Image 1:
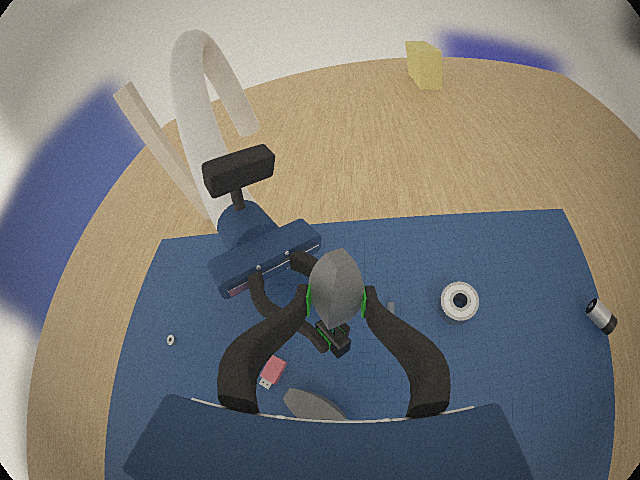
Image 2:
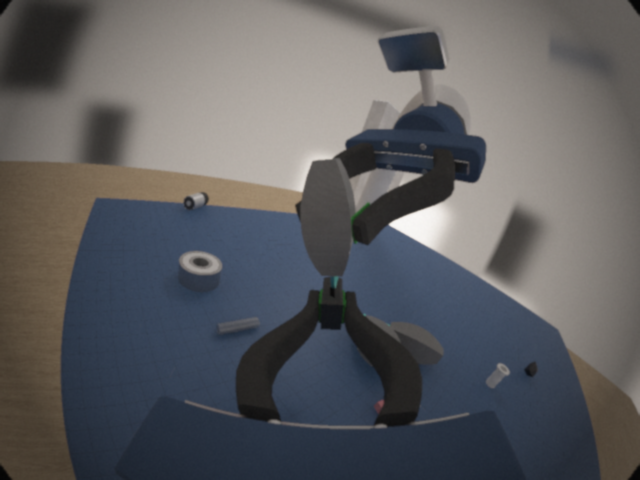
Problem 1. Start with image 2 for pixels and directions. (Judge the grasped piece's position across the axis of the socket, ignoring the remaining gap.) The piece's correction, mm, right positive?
-1.3 mm
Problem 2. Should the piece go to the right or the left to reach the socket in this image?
The left
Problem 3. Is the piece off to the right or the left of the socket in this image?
The right
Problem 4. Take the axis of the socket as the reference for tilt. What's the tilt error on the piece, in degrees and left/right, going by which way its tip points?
5° right
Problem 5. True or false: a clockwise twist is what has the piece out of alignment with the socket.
True
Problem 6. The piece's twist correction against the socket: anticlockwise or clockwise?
The twist correction is anticlockwise.
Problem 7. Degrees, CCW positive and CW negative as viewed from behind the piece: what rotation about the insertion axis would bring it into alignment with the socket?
9°
